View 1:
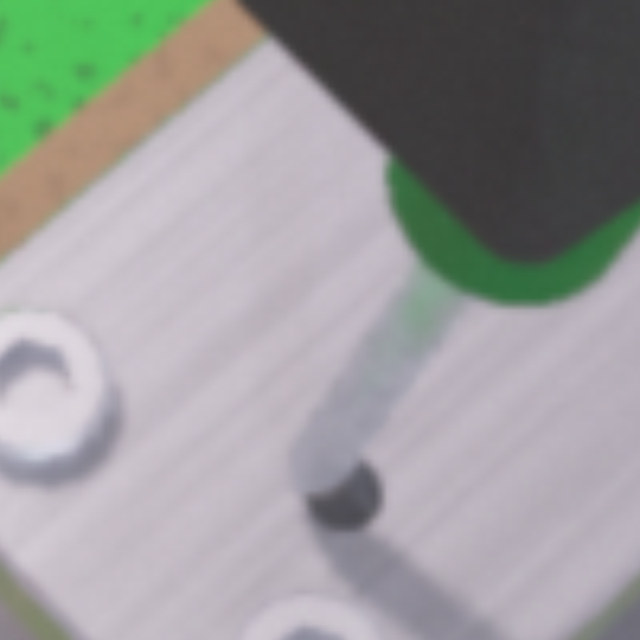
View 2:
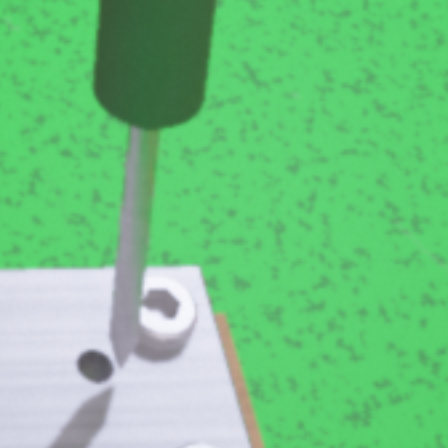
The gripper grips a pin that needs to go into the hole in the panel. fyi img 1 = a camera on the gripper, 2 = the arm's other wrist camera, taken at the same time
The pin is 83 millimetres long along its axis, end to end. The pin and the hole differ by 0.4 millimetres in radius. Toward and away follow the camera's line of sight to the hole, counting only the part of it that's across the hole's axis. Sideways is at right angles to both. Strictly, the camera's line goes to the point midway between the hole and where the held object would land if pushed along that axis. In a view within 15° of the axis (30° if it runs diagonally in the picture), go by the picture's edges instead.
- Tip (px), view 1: (296, 490)
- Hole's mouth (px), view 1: (343, 493)
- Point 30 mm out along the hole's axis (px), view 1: (406, 170)
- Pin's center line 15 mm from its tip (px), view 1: (389, 357)
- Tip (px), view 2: (120, 367)
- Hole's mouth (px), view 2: (95, 366)
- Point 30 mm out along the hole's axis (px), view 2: (169, 141)
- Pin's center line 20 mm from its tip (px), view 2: (137, 196)
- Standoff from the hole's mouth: 1.3 mm
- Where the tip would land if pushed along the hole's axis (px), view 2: (117, 376)
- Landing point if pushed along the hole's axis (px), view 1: (294, 502)
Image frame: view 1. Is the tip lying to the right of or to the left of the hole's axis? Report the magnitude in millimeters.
1.9 mm left
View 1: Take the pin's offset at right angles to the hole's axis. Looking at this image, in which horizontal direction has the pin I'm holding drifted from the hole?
To the left.
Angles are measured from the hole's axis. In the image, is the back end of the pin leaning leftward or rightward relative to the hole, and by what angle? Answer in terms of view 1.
Rightward, 10°
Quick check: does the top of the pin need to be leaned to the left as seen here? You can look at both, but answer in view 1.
Yes.
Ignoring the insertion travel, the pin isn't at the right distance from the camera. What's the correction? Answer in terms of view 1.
Move it farther from the camera.
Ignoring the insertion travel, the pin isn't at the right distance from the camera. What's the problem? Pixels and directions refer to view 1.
It's too close to the camera.
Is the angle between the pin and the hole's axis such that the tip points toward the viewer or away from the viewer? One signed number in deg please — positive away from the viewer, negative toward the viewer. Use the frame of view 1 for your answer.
0
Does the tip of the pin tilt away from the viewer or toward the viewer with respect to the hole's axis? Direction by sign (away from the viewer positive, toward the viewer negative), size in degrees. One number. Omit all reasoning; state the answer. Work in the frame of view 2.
-5
